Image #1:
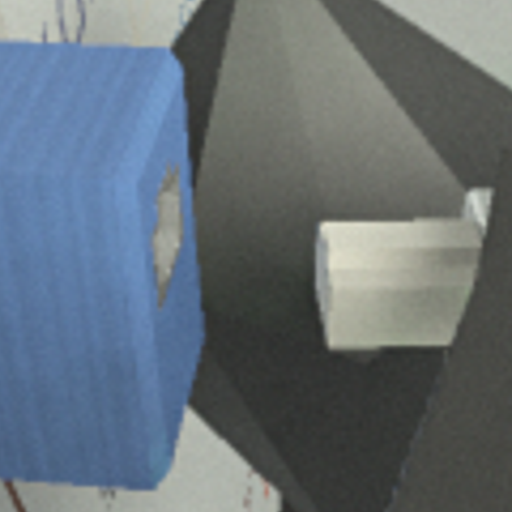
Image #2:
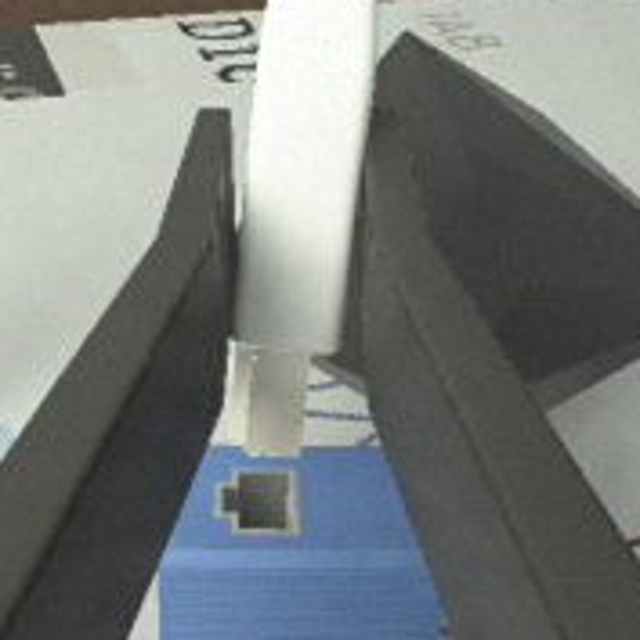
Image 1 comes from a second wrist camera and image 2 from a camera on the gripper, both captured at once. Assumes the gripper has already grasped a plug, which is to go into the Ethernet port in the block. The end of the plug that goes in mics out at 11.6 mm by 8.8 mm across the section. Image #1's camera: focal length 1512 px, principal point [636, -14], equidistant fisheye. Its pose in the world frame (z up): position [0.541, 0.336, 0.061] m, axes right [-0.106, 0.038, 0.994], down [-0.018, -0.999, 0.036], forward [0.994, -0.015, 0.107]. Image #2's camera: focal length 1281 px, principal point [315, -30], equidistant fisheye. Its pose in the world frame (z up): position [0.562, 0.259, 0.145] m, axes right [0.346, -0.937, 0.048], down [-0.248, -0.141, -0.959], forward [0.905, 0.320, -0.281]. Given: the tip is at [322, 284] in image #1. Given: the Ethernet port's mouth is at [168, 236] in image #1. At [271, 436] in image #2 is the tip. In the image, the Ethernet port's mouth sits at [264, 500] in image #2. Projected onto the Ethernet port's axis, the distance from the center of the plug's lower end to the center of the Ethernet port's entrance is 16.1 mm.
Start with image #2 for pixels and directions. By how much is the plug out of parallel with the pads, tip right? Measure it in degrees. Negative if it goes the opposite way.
-6
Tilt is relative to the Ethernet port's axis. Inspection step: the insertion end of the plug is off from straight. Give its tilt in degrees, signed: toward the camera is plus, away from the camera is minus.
11°
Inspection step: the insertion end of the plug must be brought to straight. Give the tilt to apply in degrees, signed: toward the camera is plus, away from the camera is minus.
-11°
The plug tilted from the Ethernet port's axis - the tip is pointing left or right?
Left
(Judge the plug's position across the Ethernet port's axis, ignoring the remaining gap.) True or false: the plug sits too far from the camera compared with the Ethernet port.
False
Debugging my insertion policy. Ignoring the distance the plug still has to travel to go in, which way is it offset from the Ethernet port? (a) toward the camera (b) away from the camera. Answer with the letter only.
a
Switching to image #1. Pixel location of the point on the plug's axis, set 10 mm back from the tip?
[425, 282]
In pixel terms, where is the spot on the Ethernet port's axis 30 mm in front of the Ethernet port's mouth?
[468, 249]
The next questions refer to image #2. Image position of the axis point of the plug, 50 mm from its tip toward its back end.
[317, 42]
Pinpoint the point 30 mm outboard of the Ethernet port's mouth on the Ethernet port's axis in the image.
[271, 316]
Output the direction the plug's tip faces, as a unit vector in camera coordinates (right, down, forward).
[-0.11, 0.99, 0.08]
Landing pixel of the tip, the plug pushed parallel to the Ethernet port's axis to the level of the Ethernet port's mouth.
[268, 531]
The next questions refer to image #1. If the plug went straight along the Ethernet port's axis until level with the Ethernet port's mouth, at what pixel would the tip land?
[156, 276]
